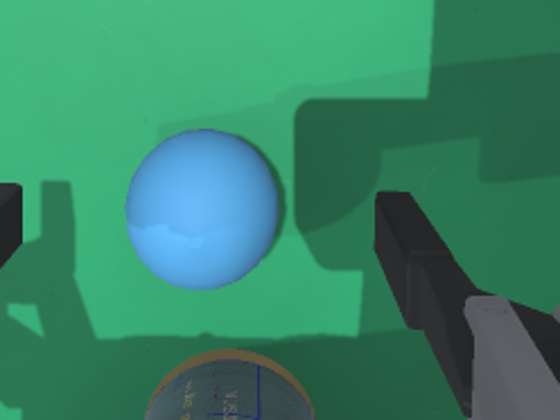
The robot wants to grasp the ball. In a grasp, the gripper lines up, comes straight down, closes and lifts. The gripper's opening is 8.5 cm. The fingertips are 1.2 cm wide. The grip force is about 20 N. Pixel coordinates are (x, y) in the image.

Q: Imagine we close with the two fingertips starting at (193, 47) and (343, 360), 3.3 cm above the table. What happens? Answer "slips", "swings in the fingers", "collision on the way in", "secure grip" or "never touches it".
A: slips
